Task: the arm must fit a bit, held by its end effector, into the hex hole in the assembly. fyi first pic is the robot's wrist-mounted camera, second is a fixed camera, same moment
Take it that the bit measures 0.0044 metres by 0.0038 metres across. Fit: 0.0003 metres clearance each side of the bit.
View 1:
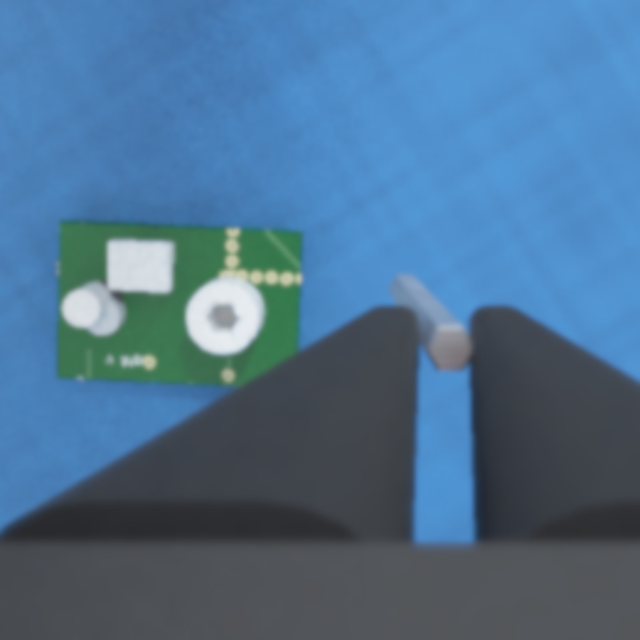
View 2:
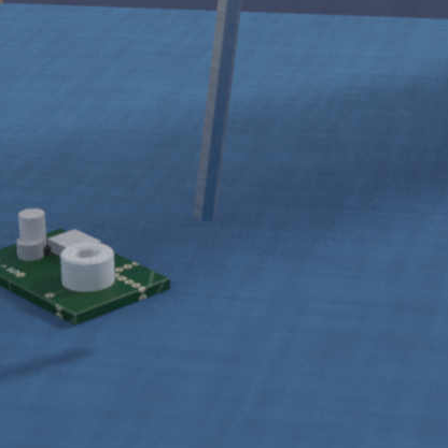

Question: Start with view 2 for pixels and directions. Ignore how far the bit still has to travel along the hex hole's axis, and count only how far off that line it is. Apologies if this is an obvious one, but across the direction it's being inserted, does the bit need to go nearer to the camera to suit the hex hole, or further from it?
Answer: further

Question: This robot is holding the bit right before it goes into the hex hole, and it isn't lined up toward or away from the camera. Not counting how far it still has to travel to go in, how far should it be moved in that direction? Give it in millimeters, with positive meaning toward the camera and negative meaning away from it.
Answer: -16.6 mm

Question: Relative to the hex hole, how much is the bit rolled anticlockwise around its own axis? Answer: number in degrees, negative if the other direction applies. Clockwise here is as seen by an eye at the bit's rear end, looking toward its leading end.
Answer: 2.2

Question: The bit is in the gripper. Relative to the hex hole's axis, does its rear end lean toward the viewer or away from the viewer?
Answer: Toward

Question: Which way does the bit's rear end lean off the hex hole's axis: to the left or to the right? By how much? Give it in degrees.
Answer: Right, 7.7°

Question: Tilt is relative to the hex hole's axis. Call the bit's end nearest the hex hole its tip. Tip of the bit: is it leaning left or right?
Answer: Left.

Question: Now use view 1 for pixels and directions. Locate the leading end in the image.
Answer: x=403, y=288

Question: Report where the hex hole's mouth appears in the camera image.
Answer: x=221, y=319

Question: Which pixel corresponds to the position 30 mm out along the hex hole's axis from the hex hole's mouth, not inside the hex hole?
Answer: x=177, y=361

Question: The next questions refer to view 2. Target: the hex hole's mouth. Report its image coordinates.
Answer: x=86, y=252

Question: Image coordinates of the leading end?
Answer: x=204, y=217

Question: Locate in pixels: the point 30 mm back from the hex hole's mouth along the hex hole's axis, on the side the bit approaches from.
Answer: x=78, y=111

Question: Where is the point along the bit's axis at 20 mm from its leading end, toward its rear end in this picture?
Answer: x=216, y=118

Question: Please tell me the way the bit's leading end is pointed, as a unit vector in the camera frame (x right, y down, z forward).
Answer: [-0.10, 0.92, 0.39]

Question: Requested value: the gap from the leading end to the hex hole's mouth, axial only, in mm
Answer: 13.3 mm

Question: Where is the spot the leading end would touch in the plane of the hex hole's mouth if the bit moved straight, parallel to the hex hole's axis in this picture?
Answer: x=206, y=281

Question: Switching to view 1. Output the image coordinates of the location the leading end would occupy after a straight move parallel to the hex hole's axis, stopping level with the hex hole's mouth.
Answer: x=408, y=274
